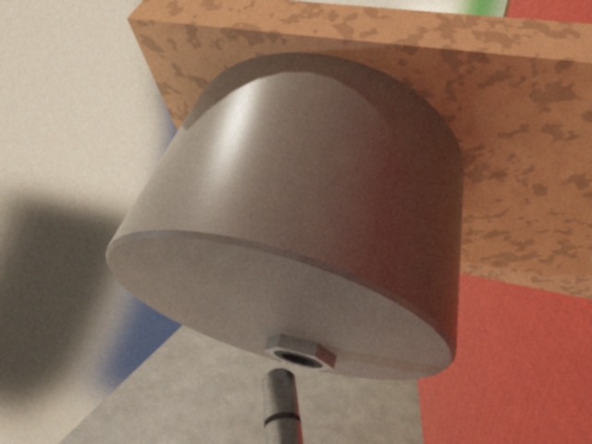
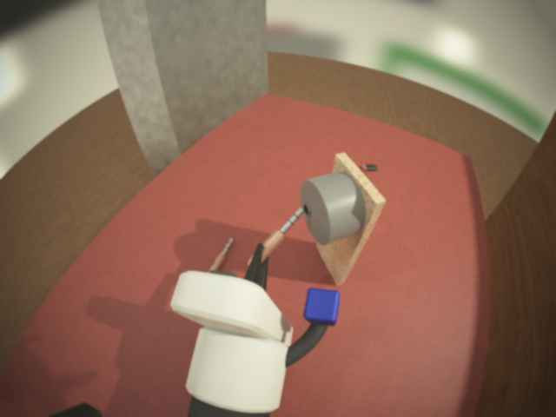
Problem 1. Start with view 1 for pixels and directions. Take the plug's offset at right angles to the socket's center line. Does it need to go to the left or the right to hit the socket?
right
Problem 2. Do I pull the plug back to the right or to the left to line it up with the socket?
right
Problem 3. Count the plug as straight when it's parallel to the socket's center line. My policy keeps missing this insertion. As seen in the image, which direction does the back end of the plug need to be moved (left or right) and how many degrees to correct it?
Left, 19 degrees
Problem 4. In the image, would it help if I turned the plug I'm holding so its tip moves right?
Yes
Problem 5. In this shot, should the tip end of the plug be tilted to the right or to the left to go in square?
It should be tilted to the right.
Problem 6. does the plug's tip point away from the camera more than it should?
yes
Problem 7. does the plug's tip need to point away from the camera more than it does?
no
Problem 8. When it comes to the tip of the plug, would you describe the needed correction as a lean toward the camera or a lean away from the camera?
Toward
